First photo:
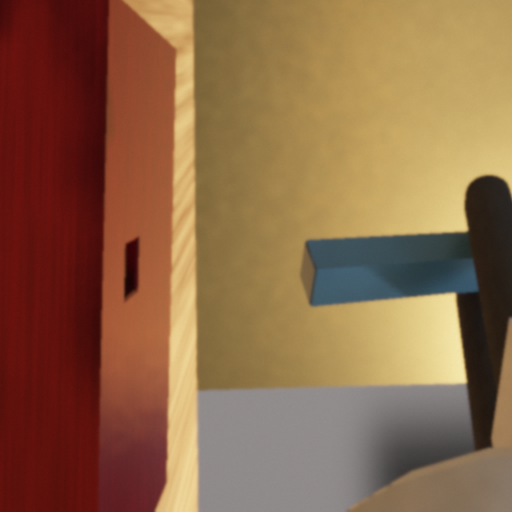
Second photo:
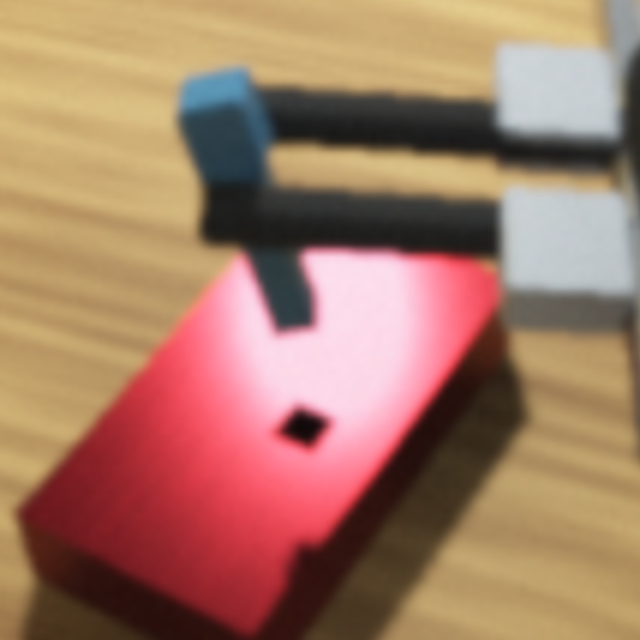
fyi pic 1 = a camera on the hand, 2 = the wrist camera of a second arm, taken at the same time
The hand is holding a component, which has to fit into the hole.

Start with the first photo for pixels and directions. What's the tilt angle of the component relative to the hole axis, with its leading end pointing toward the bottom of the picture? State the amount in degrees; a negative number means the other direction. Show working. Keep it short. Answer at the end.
Leading end at x=306, y=273
30 mm back along its center line: x=452, y=262
If it were straight, that would be at x=465, y=272
The difference has a component of 10.1 px toward the top of the picture
At about 5.19 px/mm, that's 10.1 / 5.19 = 1.9 mm
Its back end leans asin(1.9 / 30) = 4° that way, so its leading end points toward the bottom of the picture
Answer: 4

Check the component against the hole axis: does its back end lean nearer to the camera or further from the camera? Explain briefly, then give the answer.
If it were straight, the component would be seen about 91° from end-on
It's seen about 104° from end-on
Its back end leans 104 - 91 = 13° further from the camera, so its leading end points nearer to the camera
Answer: further

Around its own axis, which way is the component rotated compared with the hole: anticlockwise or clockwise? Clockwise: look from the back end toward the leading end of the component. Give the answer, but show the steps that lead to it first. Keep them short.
Across its leading end, its midline runs from x=304, y=289 to x=309, y=256
Matched to the hole, that would run from x=306, y=294 to x=306, y=251
So it's rolled about 30° anticlockwise
Answer: anticlockwise
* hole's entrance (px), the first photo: x=131, y=268
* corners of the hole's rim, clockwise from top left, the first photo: x=125, y=245, x=138, y=238, x=137, y=289, x=124, y=300
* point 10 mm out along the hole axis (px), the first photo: x=189, y=268
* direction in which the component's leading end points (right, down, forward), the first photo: [-0.93, 0.00, -0.36]
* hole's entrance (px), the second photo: x=304, y=427
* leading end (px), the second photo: x=298, y=320
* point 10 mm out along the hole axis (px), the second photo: x=300, y=394
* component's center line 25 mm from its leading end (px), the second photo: x=259, y=218
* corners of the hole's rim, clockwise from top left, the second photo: x=297, y=402, x=336, y=420, x=311, y=452, x=271, y=434
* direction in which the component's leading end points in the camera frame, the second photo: [0.25, 0.75, 0.61]
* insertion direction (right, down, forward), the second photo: [0.04, 0.71, 0.71]
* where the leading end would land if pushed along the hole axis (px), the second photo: x=309, y=425
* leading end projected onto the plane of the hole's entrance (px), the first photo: x=130, y=274
